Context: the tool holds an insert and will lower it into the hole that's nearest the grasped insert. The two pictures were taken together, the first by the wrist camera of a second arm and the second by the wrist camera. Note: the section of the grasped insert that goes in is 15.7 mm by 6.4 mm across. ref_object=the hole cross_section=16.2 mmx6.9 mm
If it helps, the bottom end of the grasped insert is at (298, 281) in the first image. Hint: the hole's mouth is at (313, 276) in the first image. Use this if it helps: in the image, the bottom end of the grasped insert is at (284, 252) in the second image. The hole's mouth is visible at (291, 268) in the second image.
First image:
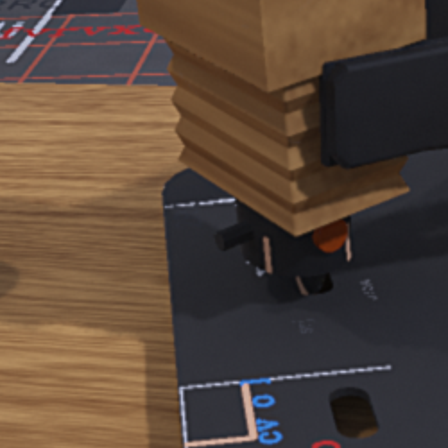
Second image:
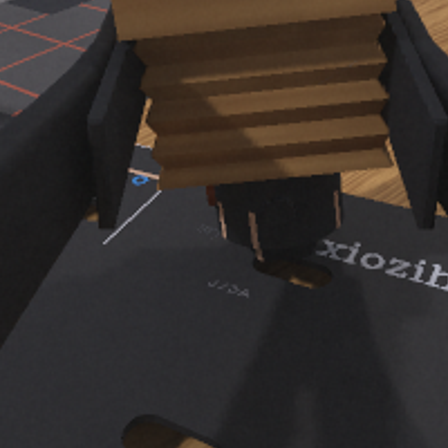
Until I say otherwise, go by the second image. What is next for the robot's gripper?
Swing the insert's top 4° to the right and 4° nearer to the camera, pivoting on its lower end. Turn it 28° clockwise, as seen from its top. Move the insert 1.2 mm to the right and 4.1 mm nearer to the camera. Then push it straight in.
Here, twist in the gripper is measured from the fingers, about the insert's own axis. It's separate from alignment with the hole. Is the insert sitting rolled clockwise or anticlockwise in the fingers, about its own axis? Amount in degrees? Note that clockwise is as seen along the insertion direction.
0°
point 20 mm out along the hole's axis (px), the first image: (307, 181)
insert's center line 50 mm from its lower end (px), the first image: (278, 40)
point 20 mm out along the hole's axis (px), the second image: (288, 179)
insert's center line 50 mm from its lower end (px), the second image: (256, 8)
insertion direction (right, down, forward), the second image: [0.06, 0.92, 0.38]
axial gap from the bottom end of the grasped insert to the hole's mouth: 0.6 mm
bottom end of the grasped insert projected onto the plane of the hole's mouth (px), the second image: (284, 254)
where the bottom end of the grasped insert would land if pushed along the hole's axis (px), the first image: (298, 284)
